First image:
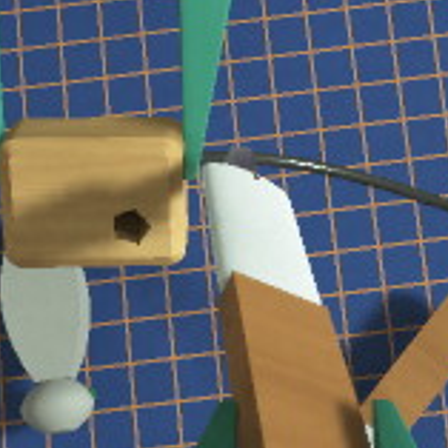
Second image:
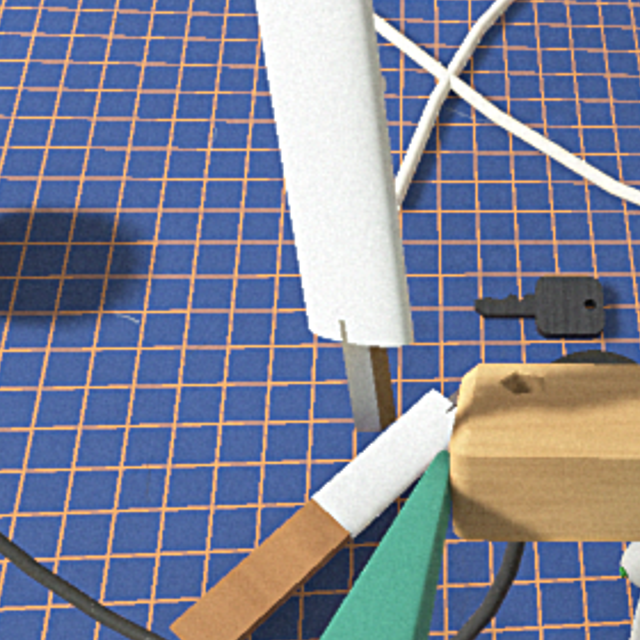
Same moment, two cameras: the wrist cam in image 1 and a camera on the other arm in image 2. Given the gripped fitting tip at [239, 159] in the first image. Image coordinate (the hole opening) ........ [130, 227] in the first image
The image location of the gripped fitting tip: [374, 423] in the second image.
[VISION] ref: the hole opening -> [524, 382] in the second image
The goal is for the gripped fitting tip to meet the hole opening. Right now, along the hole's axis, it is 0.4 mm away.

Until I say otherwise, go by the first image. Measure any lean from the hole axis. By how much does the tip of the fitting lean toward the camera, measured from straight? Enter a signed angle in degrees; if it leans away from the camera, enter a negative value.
3°

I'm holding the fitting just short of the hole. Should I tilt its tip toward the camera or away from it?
Away from the camera.

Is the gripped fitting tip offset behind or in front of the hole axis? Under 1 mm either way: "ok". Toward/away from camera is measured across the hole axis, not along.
In front

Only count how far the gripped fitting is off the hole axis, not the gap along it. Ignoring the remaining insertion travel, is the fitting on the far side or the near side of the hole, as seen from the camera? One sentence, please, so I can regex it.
It is on the near side.

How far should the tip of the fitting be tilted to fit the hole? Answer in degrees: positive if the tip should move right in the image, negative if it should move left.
+4°

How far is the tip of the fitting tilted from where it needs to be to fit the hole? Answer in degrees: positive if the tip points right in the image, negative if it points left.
-4°

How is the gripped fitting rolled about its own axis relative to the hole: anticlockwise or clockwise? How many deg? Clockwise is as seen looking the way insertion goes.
26 deg clockwise

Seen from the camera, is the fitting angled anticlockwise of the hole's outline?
No

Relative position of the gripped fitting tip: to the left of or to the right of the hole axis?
Right

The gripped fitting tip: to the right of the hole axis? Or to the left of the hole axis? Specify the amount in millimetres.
17.5 mm right
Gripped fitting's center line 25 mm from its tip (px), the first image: [252, 214]
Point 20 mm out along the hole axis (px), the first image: [121, 269]
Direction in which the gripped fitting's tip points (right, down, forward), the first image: [-0.15, -0.40, 0.91]
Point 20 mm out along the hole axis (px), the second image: [522, 252]
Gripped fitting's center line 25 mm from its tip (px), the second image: [348, 242]
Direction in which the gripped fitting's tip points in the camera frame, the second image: [0.05, 0.92, 0.38]
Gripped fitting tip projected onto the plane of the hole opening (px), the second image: [374, 426]
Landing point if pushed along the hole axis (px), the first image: [239, 158]

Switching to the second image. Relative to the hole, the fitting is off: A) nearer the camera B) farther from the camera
A

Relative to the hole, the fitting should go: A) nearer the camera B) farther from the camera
B
